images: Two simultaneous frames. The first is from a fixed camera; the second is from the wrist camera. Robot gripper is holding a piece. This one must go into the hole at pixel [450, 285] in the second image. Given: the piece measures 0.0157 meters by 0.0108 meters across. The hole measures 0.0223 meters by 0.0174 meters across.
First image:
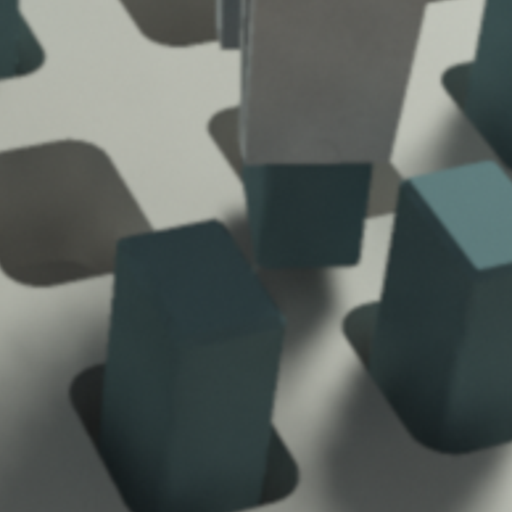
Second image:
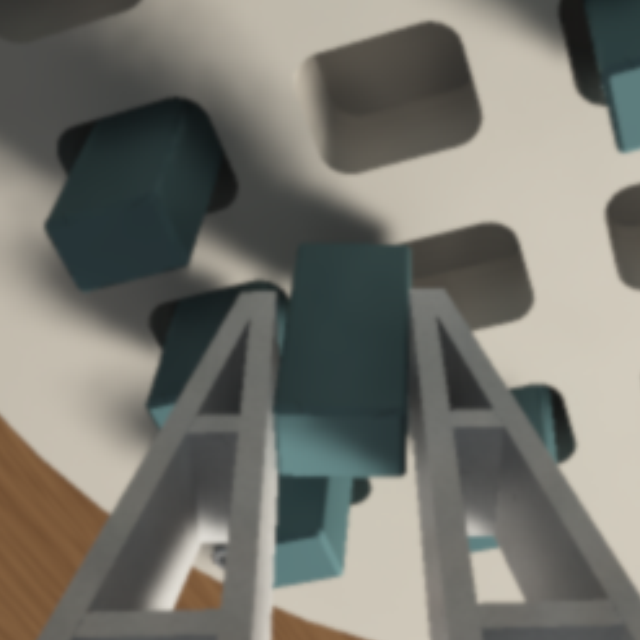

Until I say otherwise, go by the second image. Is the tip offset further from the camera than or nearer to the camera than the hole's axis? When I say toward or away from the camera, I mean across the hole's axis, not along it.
Nearer
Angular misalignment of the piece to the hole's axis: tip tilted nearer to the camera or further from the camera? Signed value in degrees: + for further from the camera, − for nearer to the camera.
1
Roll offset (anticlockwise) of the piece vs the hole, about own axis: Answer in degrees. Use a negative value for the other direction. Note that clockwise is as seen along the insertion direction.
-18
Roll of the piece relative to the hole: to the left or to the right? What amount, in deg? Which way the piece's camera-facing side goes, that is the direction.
18° right
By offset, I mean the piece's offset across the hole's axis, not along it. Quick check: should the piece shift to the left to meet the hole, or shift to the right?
It should shift to the right.
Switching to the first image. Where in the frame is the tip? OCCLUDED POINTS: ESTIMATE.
(299, 224)
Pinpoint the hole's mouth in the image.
(307, 159)
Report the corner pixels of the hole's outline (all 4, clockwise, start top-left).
(195, 113), (334, 87), (424, 206), (278, 238)
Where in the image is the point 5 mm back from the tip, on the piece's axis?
(303, 187)
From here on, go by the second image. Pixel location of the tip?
(354, 273)
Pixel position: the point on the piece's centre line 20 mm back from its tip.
(347, 358)
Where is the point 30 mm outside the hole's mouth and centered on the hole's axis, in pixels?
(449, 422)
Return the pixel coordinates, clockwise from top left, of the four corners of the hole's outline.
(357, 254), (511, 215), (540, 315), (394, 349)
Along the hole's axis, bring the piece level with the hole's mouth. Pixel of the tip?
(355, 265)
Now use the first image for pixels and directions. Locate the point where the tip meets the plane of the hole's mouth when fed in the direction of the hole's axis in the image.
(296, 240)
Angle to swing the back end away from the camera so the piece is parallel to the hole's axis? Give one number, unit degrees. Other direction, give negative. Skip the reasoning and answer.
-1
